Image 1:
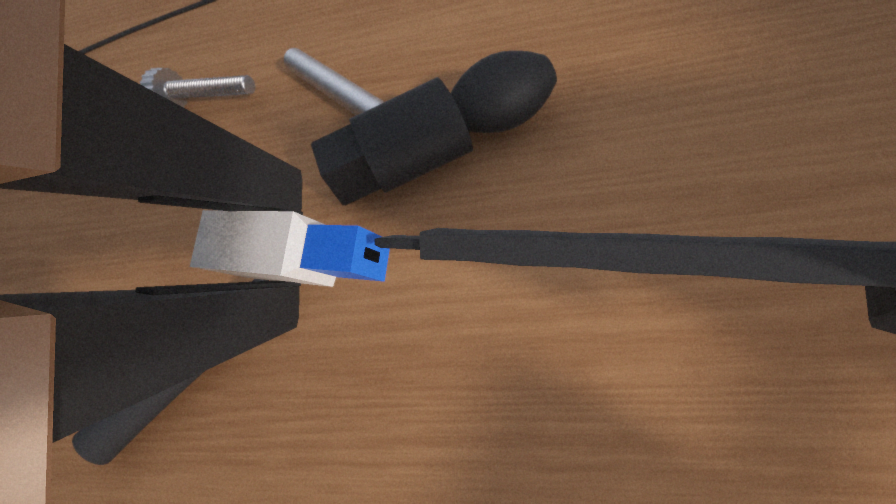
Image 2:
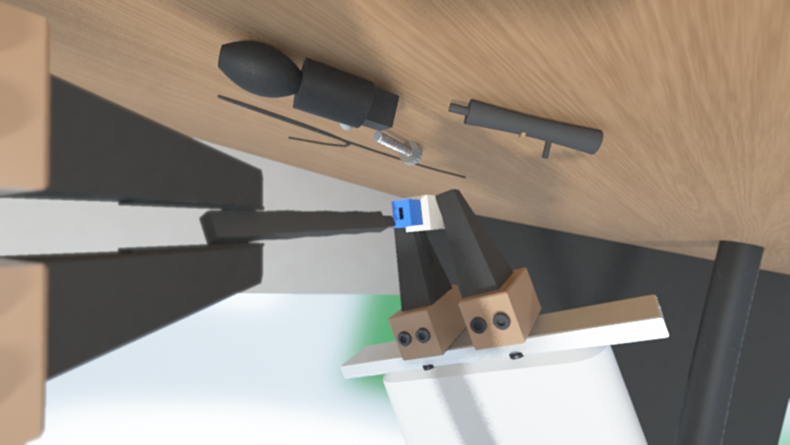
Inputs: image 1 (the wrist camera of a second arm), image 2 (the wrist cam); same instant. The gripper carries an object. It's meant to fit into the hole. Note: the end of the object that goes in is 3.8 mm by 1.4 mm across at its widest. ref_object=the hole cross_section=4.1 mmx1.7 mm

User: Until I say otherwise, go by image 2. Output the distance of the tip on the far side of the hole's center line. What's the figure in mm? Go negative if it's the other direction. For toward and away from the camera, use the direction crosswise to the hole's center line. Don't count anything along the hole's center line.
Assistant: 1.4
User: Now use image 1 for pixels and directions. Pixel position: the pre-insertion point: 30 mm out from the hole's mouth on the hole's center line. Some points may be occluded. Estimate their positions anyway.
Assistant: [584, 268]
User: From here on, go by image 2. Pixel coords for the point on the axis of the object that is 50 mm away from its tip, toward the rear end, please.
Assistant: [274, 225]
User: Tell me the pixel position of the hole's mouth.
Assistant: [401, 213]
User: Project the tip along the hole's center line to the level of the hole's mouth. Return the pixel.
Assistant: [397, 221]
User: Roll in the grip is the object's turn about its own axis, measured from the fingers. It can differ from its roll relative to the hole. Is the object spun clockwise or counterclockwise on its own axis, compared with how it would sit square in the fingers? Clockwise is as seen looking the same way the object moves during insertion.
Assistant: Counterclockwise
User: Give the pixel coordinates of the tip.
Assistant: [393, 221]
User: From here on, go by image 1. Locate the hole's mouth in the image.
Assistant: [372, 255]
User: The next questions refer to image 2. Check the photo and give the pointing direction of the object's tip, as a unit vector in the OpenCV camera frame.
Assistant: [0.51, -0.02, 0.86]
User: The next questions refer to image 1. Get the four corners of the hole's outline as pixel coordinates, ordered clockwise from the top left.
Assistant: [365, 246], [380, 252], [378, 263], [363, 258]
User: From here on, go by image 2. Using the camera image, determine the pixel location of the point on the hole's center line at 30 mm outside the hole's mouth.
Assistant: [344, 213]
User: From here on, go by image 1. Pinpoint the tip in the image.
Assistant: [379, 240]
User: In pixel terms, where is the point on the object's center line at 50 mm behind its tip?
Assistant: [834, 261]
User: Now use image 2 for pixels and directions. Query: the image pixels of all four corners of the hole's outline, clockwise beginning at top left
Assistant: [398, 207], [402, 206], [404, 219], [399, 219]
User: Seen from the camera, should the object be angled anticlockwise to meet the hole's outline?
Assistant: No
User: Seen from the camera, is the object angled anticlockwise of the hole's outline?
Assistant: Yes
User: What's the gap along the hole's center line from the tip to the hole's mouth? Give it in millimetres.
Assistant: 2.5 mm
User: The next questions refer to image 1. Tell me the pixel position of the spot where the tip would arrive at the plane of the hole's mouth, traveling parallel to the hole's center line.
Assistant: [364, 240]
